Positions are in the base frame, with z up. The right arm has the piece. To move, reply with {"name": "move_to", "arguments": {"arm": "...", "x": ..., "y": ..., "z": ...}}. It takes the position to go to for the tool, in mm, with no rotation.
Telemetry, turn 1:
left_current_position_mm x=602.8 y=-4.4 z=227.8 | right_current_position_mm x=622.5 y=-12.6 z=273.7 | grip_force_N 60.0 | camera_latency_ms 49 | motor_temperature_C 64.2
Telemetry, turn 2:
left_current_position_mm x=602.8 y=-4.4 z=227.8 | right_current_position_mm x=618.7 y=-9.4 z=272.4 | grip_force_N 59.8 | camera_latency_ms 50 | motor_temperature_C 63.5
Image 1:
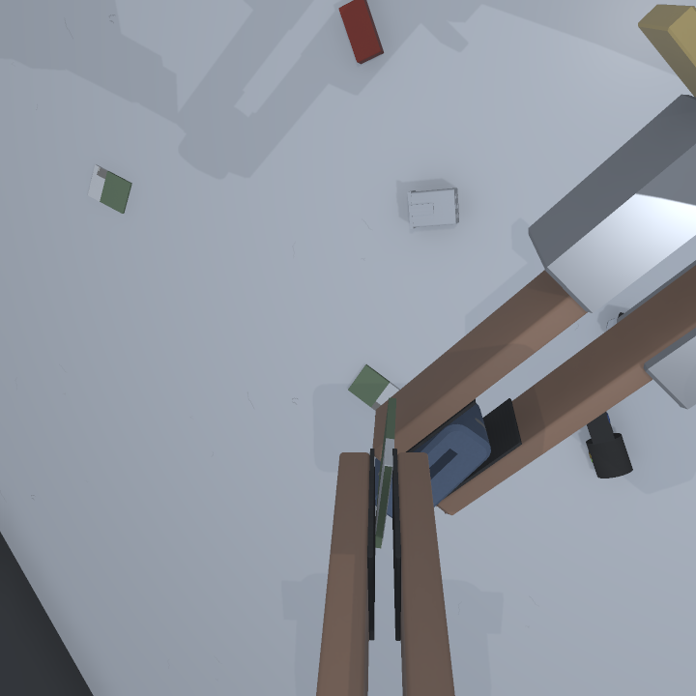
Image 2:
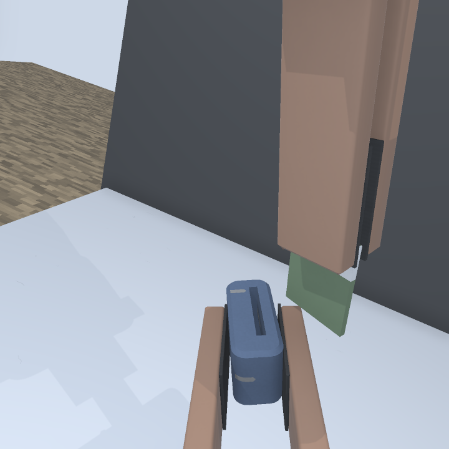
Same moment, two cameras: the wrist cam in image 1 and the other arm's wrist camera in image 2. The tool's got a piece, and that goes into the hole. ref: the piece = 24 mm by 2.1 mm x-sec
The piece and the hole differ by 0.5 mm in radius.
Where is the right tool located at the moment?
x=618.7 y=-9.4 z=272.4
